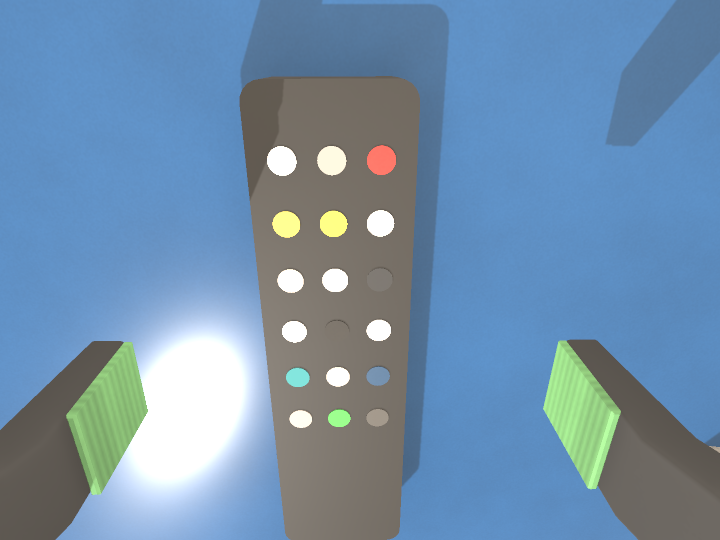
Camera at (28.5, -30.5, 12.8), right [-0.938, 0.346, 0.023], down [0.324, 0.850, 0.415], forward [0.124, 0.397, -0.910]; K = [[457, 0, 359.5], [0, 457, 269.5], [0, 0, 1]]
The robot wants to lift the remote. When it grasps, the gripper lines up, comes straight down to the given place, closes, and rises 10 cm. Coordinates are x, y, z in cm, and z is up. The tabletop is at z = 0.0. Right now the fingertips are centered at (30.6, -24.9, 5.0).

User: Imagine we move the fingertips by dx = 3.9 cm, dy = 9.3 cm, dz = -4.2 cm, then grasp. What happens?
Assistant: It's held firmly, and lifts cleanly.

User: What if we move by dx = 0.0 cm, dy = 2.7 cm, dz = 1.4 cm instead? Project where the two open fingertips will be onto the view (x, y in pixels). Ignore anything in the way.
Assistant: (185, 522) and (600, 516)

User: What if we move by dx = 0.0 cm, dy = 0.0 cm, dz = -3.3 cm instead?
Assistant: (191, 301) and (502, 300)
